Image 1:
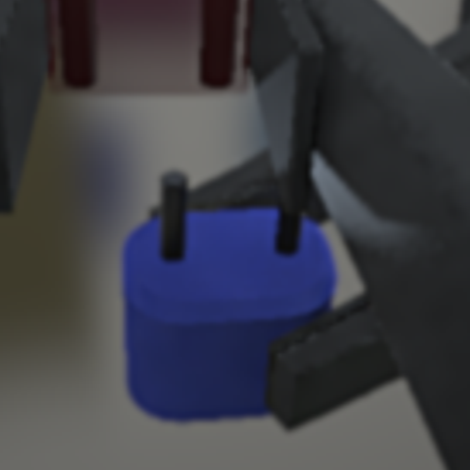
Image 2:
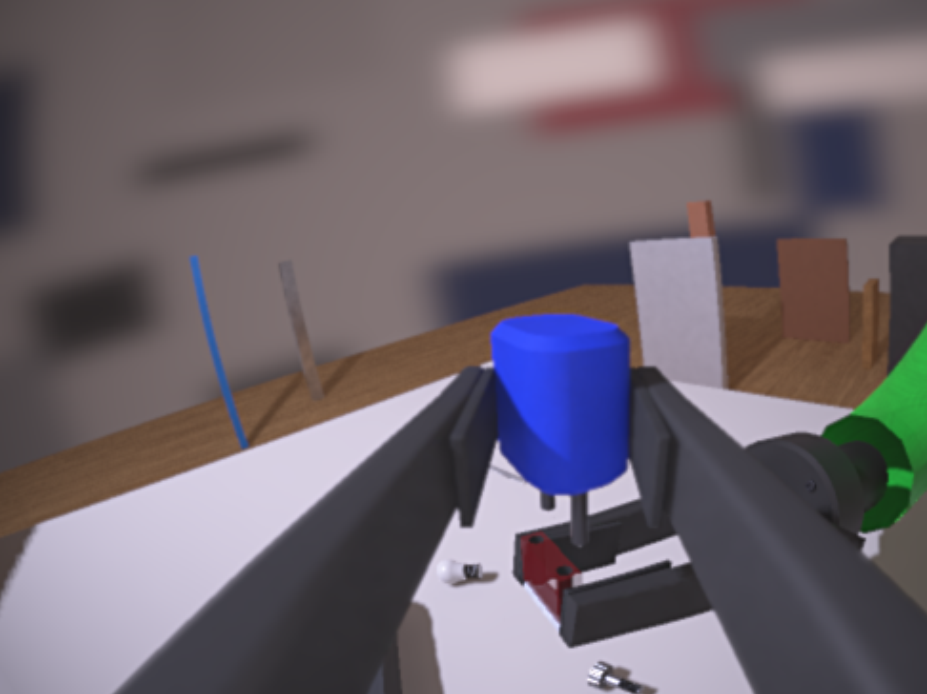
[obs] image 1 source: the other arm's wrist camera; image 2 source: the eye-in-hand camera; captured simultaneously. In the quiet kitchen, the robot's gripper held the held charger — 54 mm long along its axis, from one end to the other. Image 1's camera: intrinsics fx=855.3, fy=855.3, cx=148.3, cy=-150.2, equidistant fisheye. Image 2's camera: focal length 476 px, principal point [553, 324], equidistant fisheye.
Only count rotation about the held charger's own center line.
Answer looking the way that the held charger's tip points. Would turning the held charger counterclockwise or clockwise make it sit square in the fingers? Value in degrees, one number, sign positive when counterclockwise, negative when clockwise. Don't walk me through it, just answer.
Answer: -26
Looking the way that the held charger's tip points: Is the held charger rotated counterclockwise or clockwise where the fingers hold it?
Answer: counterclockwise
